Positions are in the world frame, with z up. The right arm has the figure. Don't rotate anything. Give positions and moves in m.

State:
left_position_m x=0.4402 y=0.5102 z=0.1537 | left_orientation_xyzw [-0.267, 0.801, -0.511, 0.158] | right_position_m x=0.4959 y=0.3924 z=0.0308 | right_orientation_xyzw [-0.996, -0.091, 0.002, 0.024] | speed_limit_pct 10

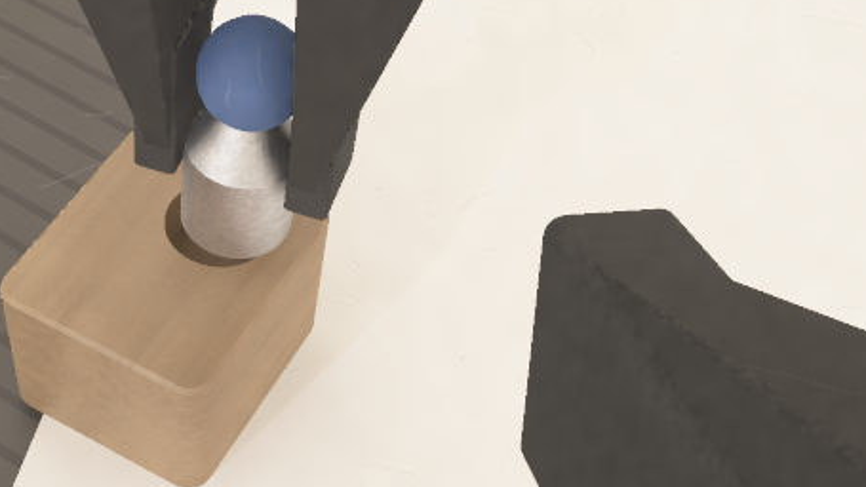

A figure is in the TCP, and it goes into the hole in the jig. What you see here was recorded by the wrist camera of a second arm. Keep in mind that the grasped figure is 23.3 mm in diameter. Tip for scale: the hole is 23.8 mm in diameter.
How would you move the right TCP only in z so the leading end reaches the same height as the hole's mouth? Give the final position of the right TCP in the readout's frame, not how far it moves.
x=0.4959 y=0.3924 z=0.0264
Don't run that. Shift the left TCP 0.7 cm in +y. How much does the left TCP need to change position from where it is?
x=0.0000 y=0.0070 z=0.0000
